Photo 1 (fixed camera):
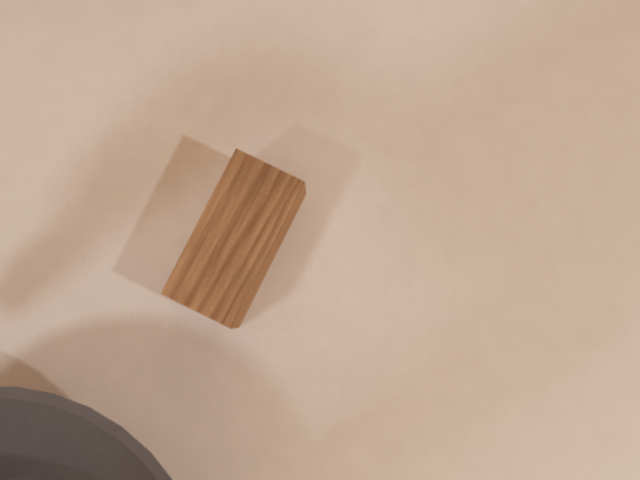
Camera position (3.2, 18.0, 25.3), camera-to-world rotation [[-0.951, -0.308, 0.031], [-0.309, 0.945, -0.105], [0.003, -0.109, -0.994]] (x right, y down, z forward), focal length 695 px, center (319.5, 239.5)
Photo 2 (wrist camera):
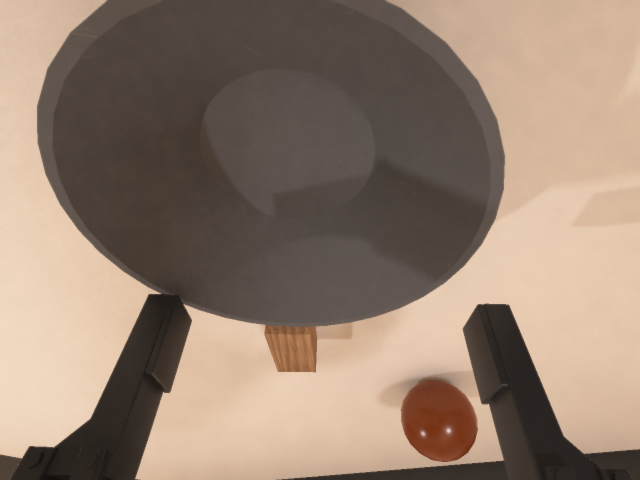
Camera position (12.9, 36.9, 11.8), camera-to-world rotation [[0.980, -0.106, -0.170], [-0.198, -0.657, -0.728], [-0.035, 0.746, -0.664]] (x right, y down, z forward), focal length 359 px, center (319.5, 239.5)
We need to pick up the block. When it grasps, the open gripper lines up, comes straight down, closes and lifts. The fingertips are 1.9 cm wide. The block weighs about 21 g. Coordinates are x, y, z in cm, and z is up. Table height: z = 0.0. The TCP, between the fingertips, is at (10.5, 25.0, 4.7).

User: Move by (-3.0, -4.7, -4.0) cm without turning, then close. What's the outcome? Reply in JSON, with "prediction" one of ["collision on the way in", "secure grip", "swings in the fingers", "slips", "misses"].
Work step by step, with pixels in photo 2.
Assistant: Open fingertips: (196, 292) and (387, 297)
Their height above the table: 0.7 cm
Way in: clear.
Between the pads: nothing. They close 0.3 cm to the side of it.
Answer: {"prediction": "misses"}

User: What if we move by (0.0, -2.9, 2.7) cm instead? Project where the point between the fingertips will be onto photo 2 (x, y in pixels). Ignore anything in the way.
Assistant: (338, 409)

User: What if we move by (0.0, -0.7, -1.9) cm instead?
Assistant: (330, 280)

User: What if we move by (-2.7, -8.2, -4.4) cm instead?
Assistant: (309, 320)

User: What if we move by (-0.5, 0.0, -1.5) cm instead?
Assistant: (314, 281)

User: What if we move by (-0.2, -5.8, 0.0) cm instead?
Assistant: (343, 370)

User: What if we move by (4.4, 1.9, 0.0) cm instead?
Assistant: (449, 272)
